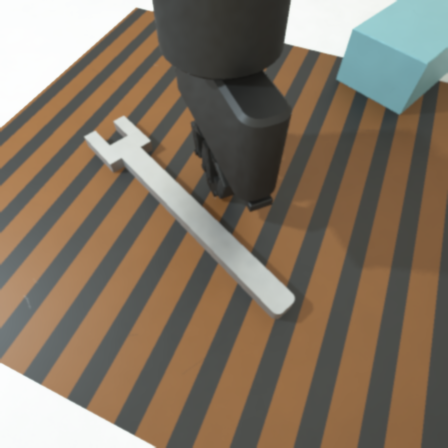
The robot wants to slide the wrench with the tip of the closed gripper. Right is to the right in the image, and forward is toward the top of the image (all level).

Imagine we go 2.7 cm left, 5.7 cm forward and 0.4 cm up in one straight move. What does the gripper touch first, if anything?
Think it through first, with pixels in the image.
Path of the gripper's tip: (221, 186) to (189, 129)
Height above the table: 0.5 cm to 1.0 cm
Nothing is in the way.
Answer: Nothing
